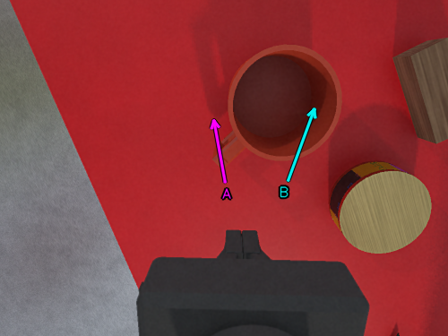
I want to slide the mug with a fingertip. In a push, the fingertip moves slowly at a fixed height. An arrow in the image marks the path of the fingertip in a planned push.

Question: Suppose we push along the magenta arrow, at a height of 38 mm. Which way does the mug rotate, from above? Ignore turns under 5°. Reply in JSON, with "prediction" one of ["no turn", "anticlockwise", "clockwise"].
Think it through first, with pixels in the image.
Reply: The push goes from (225, 182) to (213, 120).
In the image, it goes mostly up.
The center of mass is at (270, 105).
The push's line passes left of the center of mass.
Pushing up, left of the center of mass, turns it clockwise.
Answer: {"prediction": "clockwise"}
